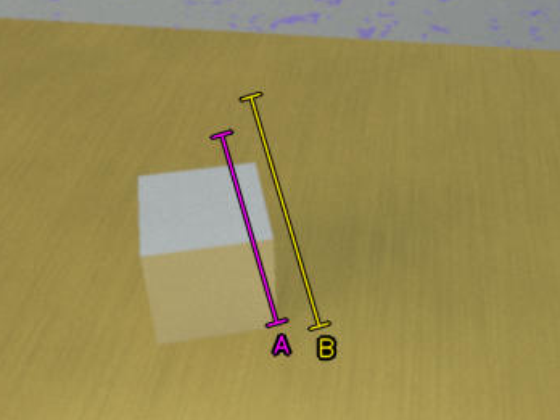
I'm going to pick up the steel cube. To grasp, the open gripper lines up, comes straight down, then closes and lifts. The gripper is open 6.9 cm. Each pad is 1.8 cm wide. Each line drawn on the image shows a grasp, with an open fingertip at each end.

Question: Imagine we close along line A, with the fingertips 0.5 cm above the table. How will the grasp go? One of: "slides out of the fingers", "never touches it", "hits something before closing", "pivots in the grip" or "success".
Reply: success
